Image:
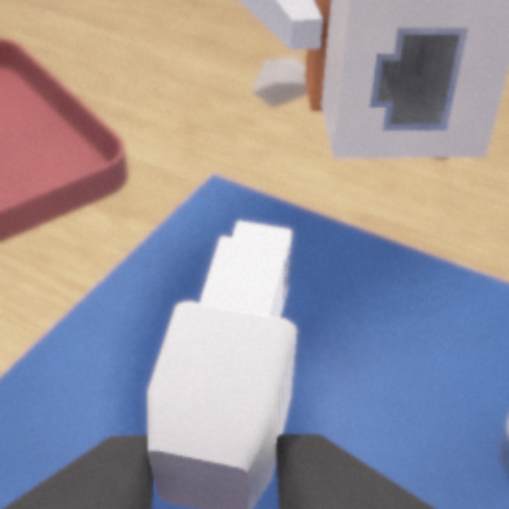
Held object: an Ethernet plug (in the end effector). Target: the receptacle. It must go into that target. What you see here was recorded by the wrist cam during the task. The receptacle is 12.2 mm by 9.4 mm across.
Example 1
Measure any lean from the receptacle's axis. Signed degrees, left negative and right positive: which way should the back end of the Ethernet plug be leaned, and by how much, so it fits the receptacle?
+18°
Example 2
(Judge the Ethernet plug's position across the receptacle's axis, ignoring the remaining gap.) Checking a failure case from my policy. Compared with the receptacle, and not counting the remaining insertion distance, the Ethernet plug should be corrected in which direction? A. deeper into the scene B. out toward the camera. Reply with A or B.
B
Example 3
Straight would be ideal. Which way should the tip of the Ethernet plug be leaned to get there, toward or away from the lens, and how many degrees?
Away from the lens, 9°
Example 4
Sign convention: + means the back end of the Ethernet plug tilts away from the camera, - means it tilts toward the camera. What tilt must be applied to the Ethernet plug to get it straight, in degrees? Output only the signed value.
-9
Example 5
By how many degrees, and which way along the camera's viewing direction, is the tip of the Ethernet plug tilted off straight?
9° toward the camera
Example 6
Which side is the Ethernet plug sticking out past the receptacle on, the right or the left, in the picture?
left
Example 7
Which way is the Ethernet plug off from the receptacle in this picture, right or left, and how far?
Left, 24.7 mm
